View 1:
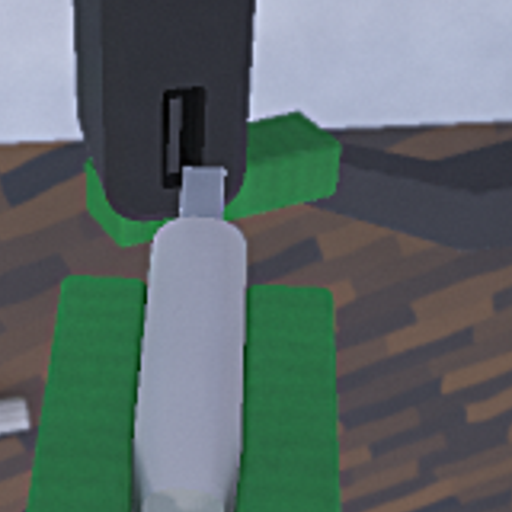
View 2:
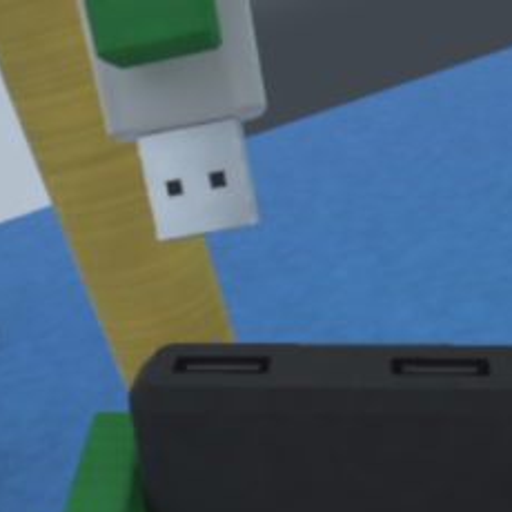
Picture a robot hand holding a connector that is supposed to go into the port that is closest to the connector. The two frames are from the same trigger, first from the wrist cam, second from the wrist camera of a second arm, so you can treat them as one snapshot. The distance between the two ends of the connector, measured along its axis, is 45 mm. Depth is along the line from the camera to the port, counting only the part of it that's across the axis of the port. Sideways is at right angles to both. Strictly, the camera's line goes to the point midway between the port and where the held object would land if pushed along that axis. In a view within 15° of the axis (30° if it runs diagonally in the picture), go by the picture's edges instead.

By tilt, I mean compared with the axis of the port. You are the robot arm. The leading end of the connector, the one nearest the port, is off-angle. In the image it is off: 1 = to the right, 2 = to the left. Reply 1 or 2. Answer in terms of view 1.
1
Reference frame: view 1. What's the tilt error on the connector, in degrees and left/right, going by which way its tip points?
18° right
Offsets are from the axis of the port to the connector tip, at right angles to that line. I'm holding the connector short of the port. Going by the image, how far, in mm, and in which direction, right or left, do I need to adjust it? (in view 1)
1.7 mm, right
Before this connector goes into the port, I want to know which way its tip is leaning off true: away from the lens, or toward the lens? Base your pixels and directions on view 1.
Toward the lens
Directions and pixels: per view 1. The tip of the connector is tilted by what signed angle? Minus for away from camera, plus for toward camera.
+2°
